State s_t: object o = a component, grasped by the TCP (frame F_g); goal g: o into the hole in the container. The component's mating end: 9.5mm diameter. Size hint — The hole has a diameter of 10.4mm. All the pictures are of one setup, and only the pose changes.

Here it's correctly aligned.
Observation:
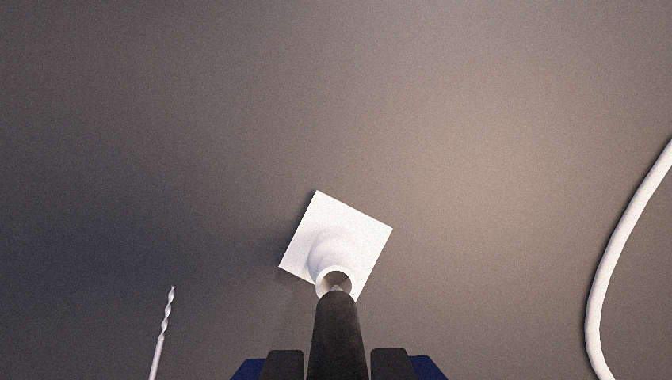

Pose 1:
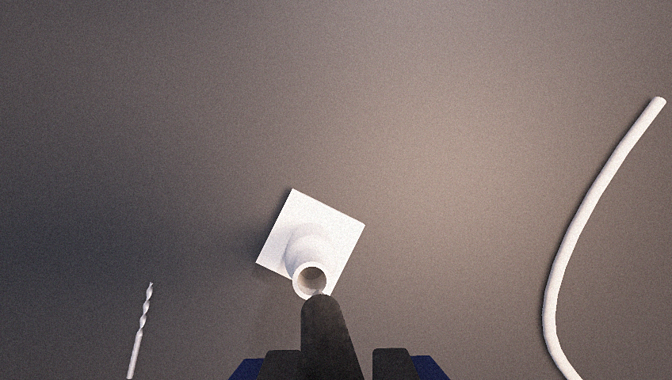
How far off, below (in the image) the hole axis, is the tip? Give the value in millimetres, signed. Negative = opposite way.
1

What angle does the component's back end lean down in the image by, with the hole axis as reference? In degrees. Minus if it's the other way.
-2

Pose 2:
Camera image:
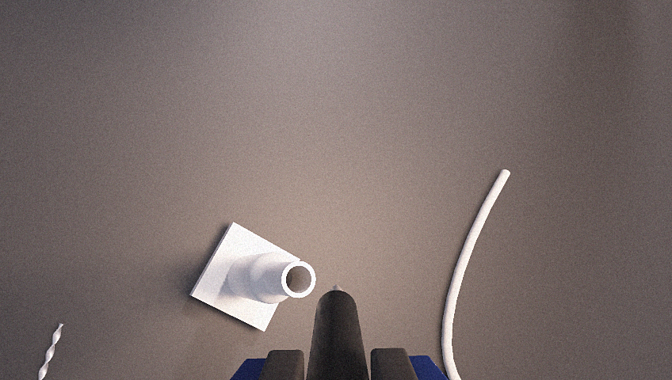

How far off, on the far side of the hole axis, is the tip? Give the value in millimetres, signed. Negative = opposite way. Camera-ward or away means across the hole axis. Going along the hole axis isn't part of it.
3

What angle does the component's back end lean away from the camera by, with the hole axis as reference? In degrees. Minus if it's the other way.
-23

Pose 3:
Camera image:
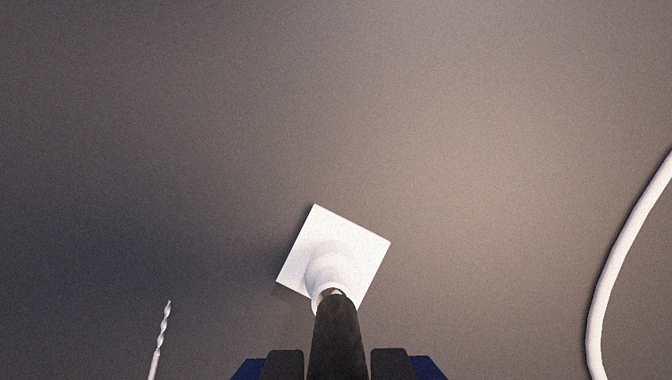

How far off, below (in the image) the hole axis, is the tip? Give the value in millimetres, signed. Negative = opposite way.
-4

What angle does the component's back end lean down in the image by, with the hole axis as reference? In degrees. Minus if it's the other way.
0

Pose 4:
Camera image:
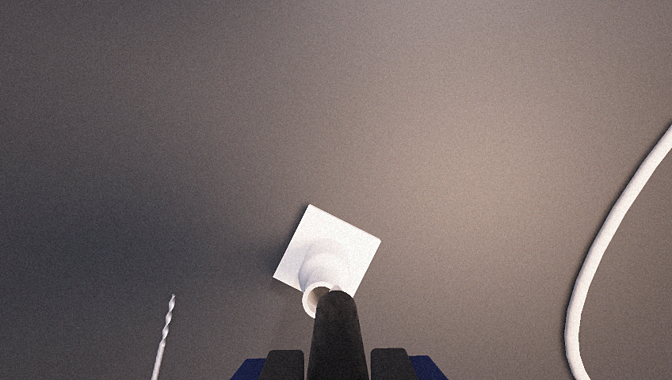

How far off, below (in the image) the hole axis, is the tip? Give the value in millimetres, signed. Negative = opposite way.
-8

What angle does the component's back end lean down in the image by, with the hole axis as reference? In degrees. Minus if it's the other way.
0

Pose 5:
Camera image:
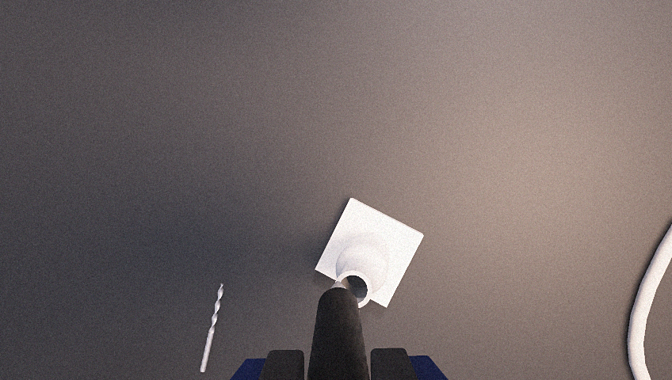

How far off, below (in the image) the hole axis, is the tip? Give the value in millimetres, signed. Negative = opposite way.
-5

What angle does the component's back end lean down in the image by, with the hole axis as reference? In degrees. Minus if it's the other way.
1

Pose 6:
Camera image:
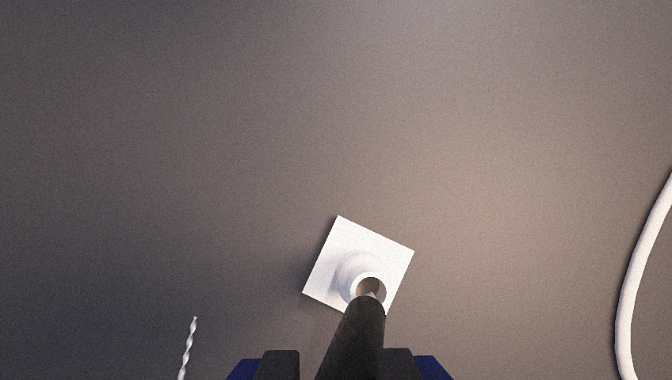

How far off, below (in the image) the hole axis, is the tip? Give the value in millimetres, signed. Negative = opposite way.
0

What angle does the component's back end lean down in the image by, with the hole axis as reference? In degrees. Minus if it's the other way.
5

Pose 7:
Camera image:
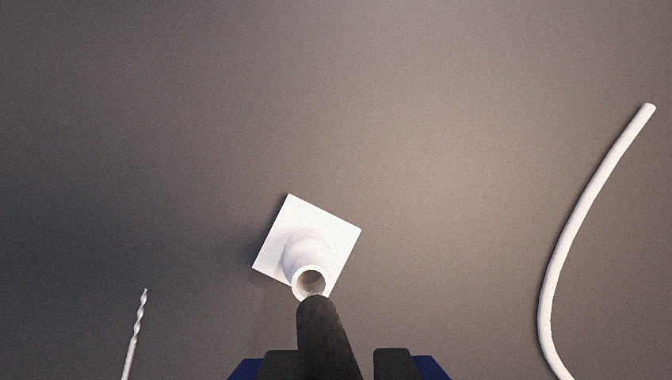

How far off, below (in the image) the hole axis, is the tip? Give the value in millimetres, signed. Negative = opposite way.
0

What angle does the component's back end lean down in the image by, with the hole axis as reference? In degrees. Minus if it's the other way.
-1
